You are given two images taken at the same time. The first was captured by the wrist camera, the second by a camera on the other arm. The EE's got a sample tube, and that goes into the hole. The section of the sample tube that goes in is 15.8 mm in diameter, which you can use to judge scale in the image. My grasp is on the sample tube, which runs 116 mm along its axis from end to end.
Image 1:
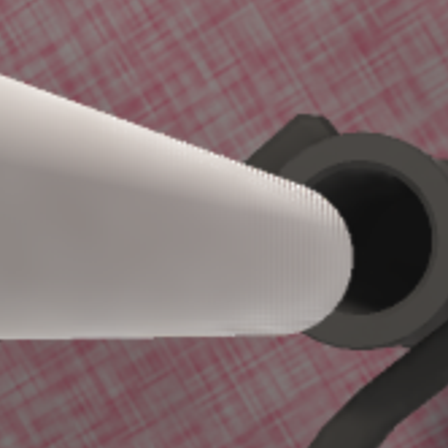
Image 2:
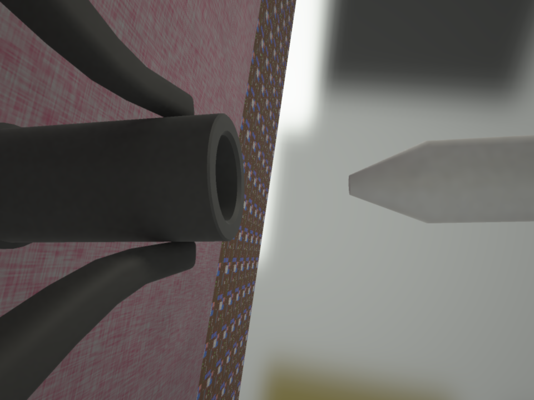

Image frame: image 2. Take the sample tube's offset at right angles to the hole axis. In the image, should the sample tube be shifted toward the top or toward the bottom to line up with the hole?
Toward the top

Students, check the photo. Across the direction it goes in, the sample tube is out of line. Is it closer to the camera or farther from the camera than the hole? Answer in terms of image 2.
Closer

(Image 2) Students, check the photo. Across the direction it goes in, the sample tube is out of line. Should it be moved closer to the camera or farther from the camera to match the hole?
Farther
